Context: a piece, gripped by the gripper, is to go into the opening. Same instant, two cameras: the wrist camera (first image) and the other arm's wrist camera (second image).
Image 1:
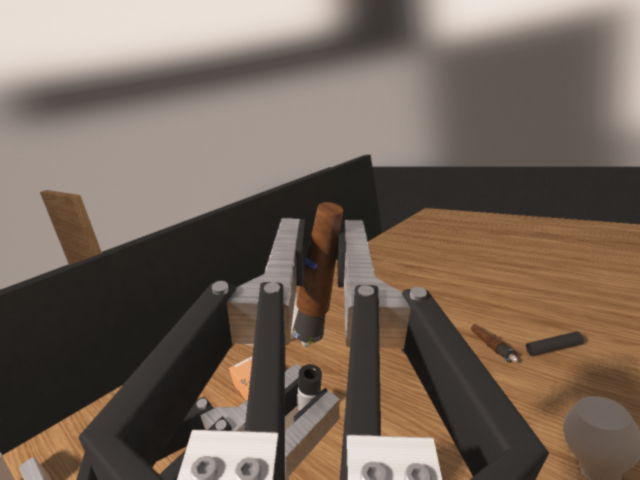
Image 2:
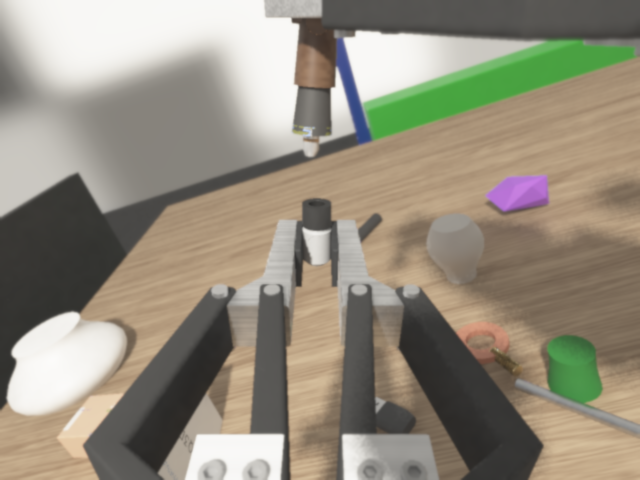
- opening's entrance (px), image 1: (310, 373)
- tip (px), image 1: (306, 344)
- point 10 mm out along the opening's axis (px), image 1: (311, 357)
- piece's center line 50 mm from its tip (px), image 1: (323, 249)
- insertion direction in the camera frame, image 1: [-0.05, 0.86, 0.51]
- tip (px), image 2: (310, 155)
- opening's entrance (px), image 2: (316, 203)
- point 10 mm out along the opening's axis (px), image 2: (316, 176)
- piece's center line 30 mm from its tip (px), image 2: (316, 61)
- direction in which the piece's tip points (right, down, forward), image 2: [-0.07, 0.93, 0.36]
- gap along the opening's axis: 18.0 mm
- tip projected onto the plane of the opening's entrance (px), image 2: (310, 204)
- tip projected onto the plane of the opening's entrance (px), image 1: (304, 372)
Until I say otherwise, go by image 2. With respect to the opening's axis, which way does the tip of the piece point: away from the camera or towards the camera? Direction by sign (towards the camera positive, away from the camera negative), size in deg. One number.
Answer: +3.6
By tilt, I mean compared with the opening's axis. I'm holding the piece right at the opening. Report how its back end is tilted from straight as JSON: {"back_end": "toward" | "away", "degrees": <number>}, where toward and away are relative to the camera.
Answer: {"back_end": "away", "degrees": 3.6}
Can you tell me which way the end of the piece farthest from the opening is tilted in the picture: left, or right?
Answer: Right
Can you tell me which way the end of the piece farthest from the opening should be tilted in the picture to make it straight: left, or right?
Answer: Left
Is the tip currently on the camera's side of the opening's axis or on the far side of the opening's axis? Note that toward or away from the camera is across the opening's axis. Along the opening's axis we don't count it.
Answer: camera's side
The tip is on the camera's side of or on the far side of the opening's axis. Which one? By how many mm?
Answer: camera's side, 1.6 mm
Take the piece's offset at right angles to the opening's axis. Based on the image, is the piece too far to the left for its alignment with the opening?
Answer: Yes
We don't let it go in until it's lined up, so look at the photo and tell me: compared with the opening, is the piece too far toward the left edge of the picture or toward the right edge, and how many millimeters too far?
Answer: Toward the left edge, 2.1 mm
